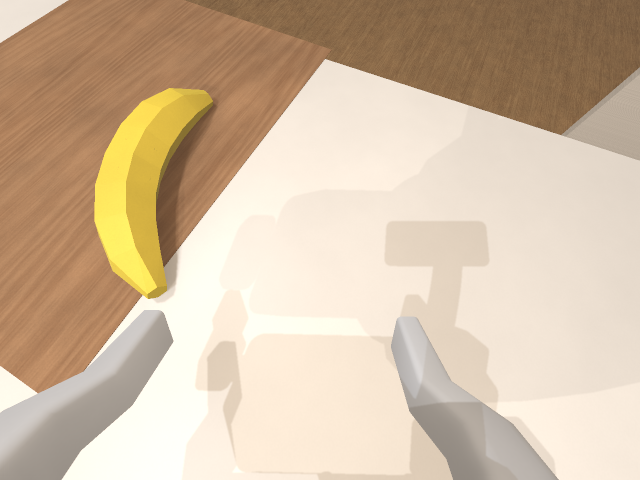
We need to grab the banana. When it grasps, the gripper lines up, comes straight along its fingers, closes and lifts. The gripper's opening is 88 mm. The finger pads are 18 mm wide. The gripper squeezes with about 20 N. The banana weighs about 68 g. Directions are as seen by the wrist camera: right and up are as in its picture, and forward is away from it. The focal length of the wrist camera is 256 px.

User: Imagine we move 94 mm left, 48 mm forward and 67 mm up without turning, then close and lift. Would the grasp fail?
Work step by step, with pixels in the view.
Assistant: Open fingertips: [55, 182] and [207, 186]
Their height above the table: 14 mm
Way in: clear.
The fingers overlap it by 29 mm from their tips.
Width at the pads: 32 mm
Once gripped, the pads press on it about 15° from head-on.
Weight: about 68 g
Center of mass: [146, 169]
The pads can hold that.
Answer: No
